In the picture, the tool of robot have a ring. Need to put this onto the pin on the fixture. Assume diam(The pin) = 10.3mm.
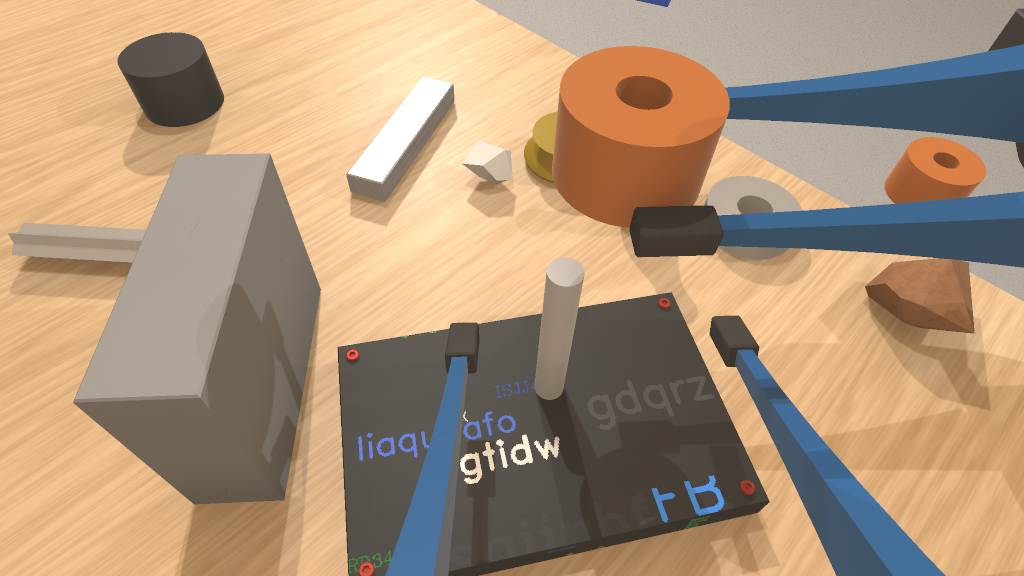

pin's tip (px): [565, 271]
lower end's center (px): [625, 174]
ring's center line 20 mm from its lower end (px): [642, 100]
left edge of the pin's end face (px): [547, 268]
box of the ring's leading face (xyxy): [552, 128, 700, 228]
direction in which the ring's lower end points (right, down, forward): [-0.02, 0.61, 0.79]
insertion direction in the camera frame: [-0.02, 0.61, 0.79]
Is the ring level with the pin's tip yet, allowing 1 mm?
no
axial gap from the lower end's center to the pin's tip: 0.0338 m
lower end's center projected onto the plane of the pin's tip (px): [604, 268]
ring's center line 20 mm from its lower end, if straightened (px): [642, 100]
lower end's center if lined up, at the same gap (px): [579, 177]
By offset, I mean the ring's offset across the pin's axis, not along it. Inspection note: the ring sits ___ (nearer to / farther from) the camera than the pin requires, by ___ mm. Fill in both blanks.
Farther from, 3.5 mm
